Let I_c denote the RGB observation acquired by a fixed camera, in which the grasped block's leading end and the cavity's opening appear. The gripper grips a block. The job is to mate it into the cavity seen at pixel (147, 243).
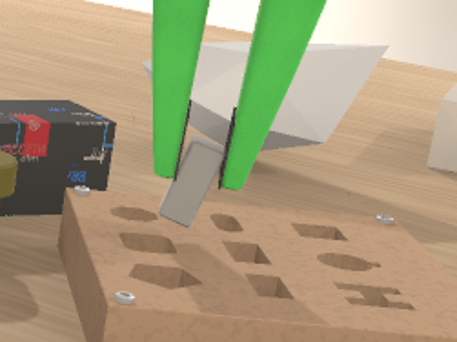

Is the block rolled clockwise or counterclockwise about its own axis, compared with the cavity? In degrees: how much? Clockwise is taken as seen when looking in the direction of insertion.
Clockwise, 12 degrees
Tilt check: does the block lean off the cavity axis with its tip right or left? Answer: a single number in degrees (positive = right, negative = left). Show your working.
Tip at (173, 217)
20 mm back along its center line: (199, 165)
If it were straight, that would be at (183, 161)
The difference has a component of 16.8 px right
At about 3.02 px/mm, that's 16.8 / 3.02 = 5.6 mm
Its top leans asin(5.6 / 20) = 16° that way, so its tip points left
So: -16
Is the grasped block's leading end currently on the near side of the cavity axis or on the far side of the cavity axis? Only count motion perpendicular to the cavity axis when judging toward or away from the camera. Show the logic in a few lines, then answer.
Tip at (173, 217), cavity at (147, 243)
Gap along the axis ≈ 7.2 mm
Pushed straight in, it lands at (170, 237)
Its miss has a component of 9.0 px to the far side
Scale that way ≈ 0.82 px/mm
Offset = 9.0 / 0.82 = 11.0 mm
So: Far side
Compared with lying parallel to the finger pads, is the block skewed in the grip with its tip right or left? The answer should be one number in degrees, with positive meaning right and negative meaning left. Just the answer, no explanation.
-14
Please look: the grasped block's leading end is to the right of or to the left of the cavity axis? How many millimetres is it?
Right, 7.2 mm
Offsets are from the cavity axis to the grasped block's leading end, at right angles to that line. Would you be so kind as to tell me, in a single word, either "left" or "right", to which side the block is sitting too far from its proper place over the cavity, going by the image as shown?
right
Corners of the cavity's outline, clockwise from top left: (117, 231), (168, 236), (179, 255), (125, 250)
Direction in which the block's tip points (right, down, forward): [-0.37, 0.88, 0.30]
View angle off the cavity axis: 74 degrees
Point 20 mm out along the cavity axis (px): (156, 186)
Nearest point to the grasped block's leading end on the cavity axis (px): (151, 222)
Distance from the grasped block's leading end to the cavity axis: 13.0 mm
